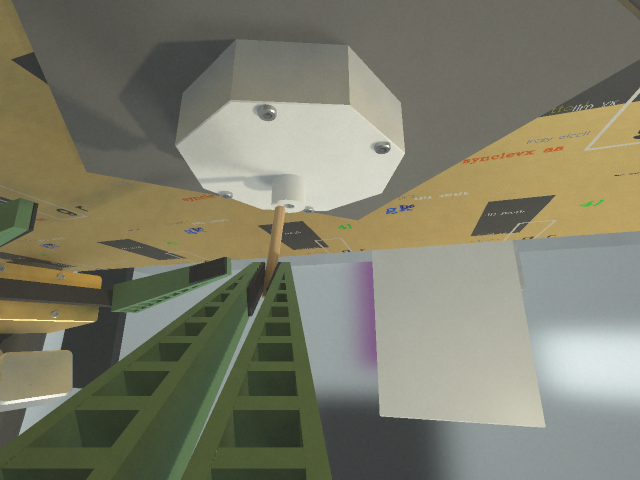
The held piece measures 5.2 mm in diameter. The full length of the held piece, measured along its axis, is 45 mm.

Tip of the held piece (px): x=280, y=207
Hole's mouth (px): x=288, y=206
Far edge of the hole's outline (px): x=288, y=208
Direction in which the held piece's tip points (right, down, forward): [0.10, -0.95, 0.28]
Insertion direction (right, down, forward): [0.00, -0.96, 0.28]
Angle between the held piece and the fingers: 60°
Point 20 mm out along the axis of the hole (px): x=287, y=244
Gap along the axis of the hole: 3 mm
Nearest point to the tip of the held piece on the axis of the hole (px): x=288, y=211
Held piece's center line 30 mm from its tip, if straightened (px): x=278, y=267
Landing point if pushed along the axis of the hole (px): x=280, y=201
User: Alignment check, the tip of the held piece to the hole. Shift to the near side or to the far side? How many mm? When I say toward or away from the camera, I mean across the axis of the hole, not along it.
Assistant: Far side, 6 mm
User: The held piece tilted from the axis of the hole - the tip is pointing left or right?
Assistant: Right
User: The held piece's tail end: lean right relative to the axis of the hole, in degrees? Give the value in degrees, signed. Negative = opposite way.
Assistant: -5
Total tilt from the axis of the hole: 6°
